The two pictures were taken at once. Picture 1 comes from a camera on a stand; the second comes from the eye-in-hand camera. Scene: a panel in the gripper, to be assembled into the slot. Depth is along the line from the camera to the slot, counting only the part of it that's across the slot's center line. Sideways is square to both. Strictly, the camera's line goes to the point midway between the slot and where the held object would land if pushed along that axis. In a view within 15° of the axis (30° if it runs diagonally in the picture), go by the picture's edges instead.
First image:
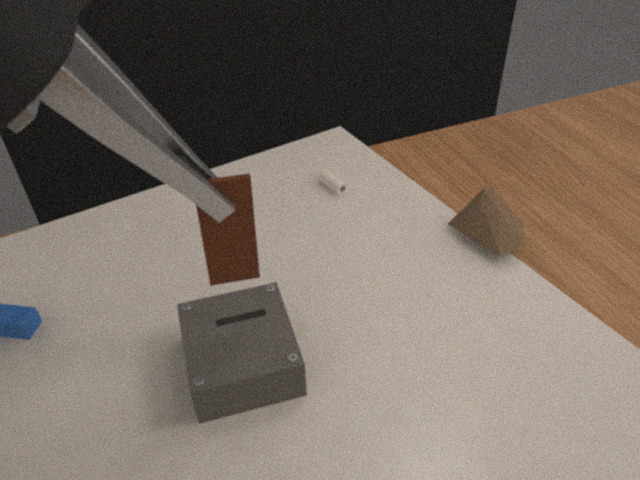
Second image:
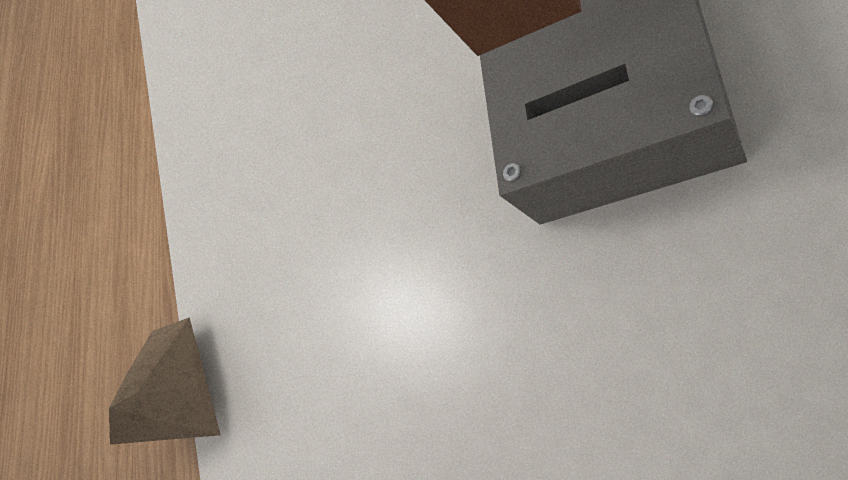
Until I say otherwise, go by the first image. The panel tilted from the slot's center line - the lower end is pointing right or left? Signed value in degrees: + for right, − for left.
-1
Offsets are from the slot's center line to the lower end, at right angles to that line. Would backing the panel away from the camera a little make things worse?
No
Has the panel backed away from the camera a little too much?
No
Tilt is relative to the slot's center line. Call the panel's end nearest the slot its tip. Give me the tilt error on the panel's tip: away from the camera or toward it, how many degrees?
Away from the camera, 3°
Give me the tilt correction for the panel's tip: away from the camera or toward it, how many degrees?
Toward the camera, 3°
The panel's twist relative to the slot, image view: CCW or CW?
CW
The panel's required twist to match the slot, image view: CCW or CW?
CCW
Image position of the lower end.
[235, 279]
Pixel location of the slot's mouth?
[241, 317]
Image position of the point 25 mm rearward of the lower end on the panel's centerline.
[230, 247]
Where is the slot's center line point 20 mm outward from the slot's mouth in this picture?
[237, 294]
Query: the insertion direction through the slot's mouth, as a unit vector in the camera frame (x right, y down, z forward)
[0.02, 0.76, 0.65]
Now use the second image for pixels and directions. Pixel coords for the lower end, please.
[527, 29]
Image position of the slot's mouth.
[574, 92]
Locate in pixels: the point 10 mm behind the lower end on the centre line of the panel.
[508, 6]
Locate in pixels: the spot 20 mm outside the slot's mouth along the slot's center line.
[547, 59]
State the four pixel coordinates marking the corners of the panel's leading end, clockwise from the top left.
[477, 46], [580, 0], [582, 11], [477, 56]
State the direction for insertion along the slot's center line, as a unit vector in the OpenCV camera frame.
[0.54, 0.27, 0.80]
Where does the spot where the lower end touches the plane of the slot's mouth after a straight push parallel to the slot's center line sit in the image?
[573, 89]
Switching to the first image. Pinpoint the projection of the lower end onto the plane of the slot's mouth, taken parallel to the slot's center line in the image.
[241, 318]
